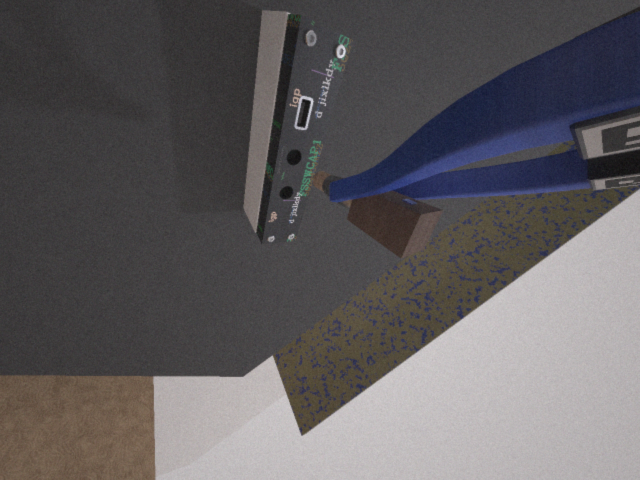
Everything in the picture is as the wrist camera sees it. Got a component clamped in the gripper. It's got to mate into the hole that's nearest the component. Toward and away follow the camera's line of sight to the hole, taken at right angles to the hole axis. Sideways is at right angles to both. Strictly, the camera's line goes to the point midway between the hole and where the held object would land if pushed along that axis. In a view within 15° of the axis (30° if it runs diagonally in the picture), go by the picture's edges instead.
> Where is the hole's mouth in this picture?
(294, 157)
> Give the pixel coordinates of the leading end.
(319, 179)
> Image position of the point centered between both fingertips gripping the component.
(346, 195)
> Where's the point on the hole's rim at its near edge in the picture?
(289, 152)
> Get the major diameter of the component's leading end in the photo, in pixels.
17 px
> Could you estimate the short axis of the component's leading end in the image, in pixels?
12 px
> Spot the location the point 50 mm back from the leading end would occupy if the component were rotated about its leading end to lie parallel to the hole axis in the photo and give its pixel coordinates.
(385, 246)
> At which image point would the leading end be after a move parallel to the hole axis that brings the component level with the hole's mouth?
(297, 156)
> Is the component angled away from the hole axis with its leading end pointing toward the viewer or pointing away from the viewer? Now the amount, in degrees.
0 deg
